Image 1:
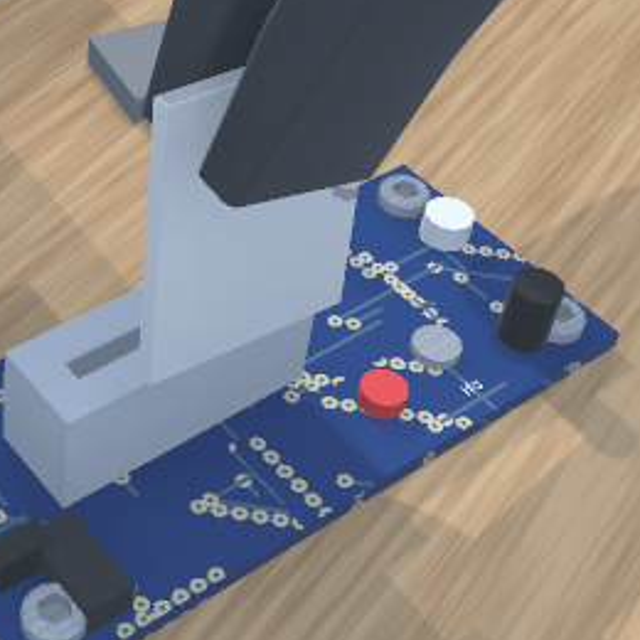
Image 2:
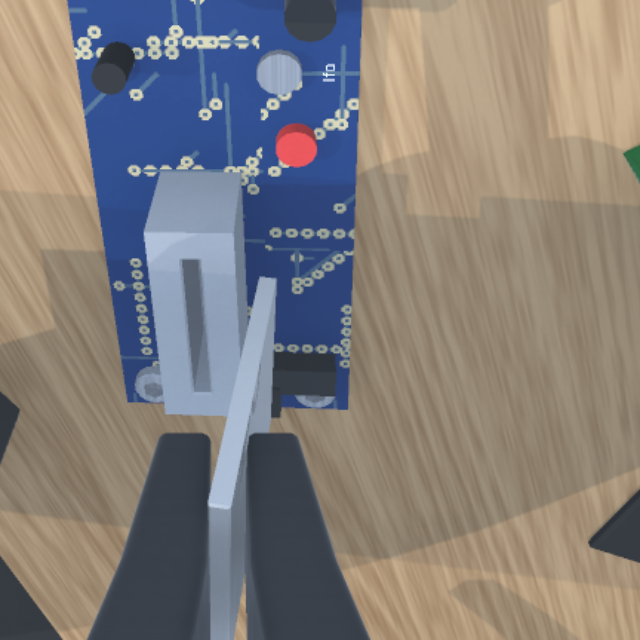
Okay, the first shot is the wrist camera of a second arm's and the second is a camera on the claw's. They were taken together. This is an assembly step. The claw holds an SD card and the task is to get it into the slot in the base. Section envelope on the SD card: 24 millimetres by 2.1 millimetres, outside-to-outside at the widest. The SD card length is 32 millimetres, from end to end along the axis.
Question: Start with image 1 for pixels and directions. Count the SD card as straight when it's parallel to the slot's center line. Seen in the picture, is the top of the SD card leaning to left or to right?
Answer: left
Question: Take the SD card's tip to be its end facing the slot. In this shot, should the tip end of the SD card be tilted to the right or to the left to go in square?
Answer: It should be tilted to the left.
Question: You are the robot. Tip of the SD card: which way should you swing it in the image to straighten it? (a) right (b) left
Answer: b
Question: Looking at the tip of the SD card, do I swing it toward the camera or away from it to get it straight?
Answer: Away
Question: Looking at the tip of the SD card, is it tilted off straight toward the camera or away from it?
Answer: Toward
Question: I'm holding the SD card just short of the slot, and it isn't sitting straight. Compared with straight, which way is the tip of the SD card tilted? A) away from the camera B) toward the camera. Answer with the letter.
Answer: B
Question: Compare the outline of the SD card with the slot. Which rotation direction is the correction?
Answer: Counterclockwise
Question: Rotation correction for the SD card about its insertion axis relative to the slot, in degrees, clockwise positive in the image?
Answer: -3
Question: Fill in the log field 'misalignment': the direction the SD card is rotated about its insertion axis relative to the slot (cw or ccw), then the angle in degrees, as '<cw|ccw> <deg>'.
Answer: cw 3
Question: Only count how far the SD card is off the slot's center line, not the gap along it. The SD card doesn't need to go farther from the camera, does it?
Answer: Yes, it does.
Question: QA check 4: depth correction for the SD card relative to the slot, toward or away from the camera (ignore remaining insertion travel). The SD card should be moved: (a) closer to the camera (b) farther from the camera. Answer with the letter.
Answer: b
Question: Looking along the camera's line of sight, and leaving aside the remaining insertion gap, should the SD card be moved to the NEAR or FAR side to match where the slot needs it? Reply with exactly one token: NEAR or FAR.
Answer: FAR
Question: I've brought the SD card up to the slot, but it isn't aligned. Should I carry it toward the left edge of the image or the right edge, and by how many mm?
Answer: The left edge, 8 mm
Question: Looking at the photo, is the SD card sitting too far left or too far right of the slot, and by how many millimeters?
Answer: Too far right, 8 mm
